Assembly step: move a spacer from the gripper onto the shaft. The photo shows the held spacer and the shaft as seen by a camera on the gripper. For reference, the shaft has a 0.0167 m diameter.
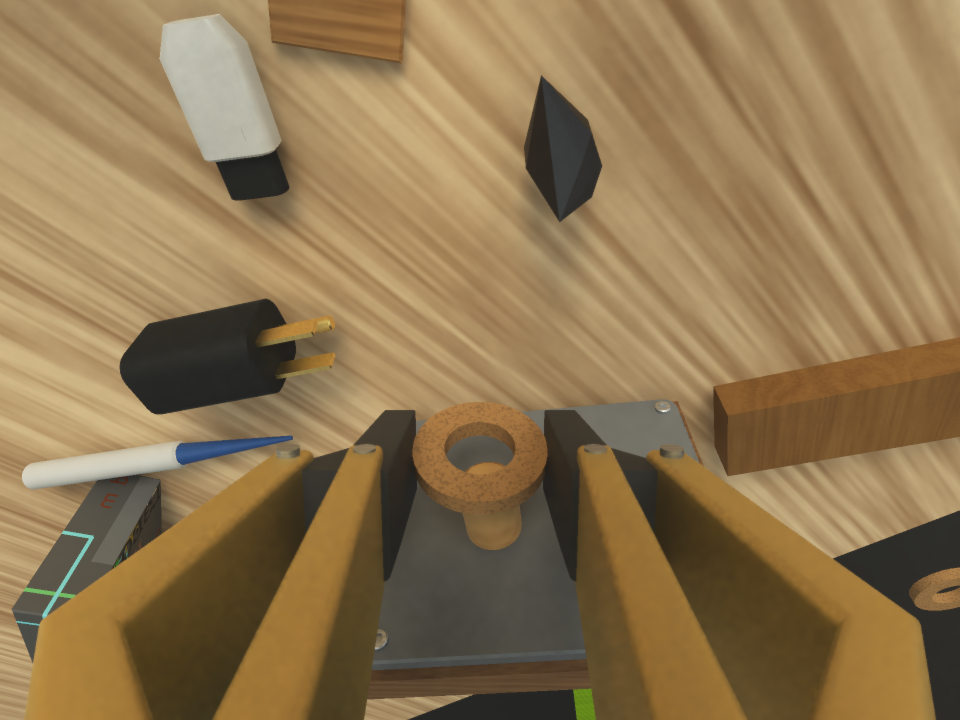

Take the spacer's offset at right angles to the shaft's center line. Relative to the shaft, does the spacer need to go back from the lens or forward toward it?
Forward toward the lens, 1 mm.
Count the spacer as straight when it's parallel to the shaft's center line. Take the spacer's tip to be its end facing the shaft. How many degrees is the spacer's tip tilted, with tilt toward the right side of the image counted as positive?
-7°
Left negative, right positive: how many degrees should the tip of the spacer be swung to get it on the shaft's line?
7°
